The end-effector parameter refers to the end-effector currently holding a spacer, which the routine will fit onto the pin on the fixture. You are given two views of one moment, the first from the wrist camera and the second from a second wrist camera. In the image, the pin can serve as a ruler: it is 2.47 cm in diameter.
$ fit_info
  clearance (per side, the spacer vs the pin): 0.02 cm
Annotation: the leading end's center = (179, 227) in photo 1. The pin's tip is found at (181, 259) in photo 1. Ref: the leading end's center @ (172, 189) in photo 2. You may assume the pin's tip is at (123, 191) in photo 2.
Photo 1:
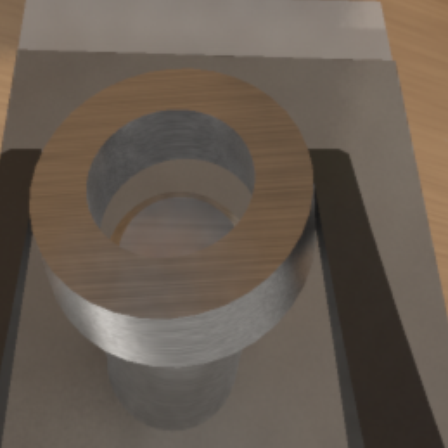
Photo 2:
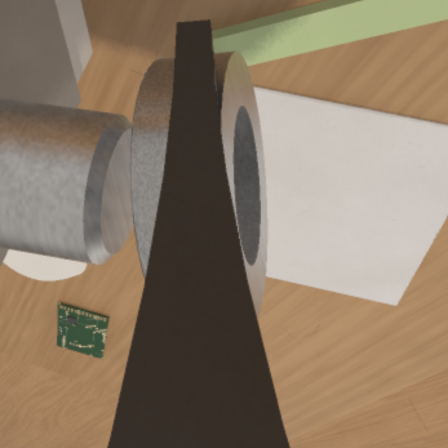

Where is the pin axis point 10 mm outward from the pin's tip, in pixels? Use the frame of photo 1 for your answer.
(184, 229)

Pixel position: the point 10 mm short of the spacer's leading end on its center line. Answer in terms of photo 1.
(171, 187)

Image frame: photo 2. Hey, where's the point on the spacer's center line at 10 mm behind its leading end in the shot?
(233, 186)

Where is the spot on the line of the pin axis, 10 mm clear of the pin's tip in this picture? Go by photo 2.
(183, 200)

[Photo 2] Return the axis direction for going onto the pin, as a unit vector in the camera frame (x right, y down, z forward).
[-0.97, -0.14, 0.17]

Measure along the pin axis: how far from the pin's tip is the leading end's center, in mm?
7.9 mm

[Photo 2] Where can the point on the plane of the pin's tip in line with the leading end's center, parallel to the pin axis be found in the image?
(125, 182)

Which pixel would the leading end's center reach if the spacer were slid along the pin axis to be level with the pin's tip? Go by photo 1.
(177, 250)

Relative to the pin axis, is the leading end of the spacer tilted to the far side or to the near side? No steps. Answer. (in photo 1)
Near side

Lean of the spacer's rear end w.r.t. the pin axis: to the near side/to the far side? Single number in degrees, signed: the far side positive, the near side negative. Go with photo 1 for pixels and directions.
7

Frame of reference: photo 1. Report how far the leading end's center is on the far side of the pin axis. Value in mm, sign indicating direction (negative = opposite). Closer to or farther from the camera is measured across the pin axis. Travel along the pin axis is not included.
1.2

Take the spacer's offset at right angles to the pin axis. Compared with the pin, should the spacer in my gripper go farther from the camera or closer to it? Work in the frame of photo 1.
It should go closer to the camera.

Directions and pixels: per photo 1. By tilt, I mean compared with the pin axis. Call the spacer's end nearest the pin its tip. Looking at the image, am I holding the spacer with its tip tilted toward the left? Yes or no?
No

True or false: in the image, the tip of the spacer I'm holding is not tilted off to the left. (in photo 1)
True

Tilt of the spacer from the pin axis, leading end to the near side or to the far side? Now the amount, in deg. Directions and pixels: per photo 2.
Far side, 3°

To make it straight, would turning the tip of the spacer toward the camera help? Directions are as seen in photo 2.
Yes
